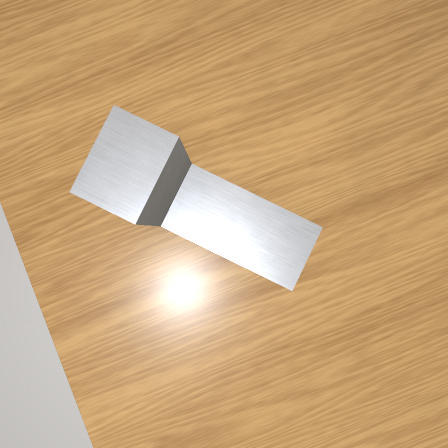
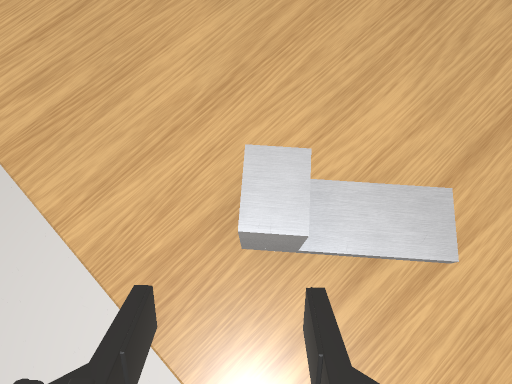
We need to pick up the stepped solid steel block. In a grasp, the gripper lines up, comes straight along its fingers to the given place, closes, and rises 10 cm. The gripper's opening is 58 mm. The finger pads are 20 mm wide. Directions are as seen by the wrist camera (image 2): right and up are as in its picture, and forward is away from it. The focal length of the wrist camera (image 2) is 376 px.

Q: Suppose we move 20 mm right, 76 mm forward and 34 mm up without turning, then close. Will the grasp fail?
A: Yes.
